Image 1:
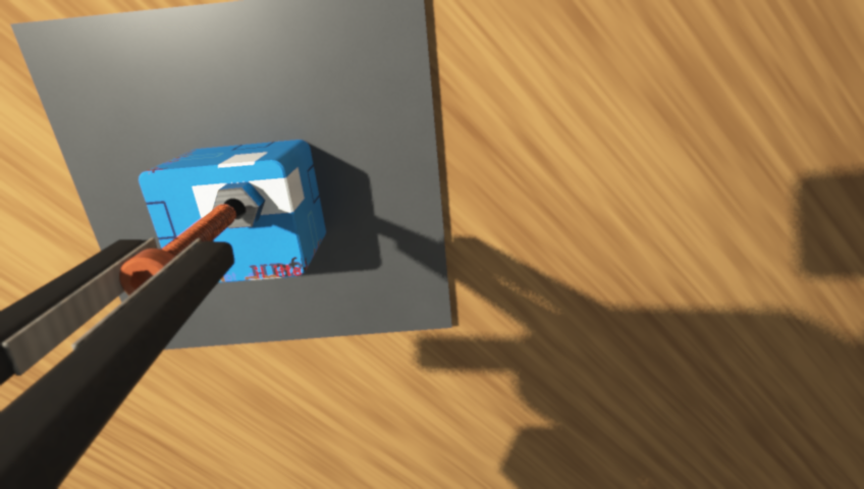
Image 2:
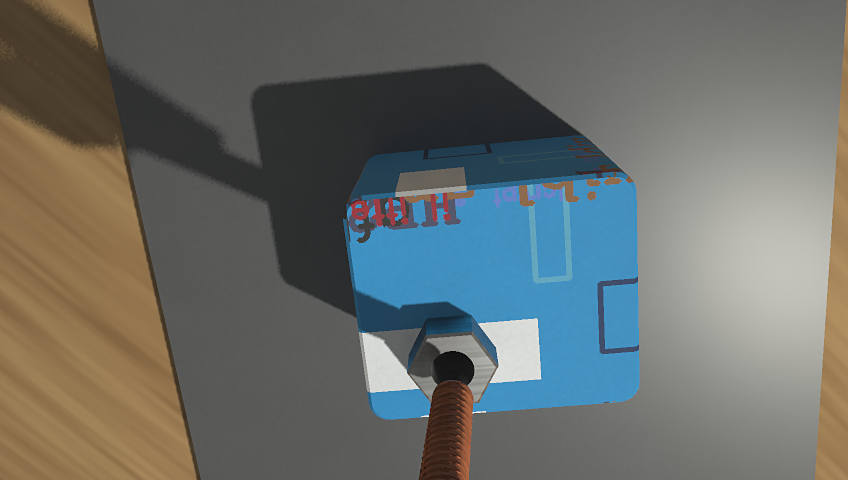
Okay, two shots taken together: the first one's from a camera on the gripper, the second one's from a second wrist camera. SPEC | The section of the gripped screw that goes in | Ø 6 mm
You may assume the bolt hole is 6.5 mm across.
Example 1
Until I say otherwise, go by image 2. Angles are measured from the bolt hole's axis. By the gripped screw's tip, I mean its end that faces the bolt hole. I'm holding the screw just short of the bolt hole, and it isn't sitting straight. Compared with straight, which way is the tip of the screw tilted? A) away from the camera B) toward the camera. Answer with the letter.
B
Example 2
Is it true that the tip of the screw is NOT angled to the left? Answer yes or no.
yes
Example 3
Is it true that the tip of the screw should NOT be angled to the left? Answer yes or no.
no
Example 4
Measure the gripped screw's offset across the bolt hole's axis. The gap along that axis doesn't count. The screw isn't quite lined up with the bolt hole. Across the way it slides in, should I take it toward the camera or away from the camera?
toward
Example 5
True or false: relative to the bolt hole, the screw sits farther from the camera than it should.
True
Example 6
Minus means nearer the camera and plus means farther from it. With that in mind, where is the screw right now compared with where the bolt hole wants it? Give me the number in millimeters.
+0.7 mm
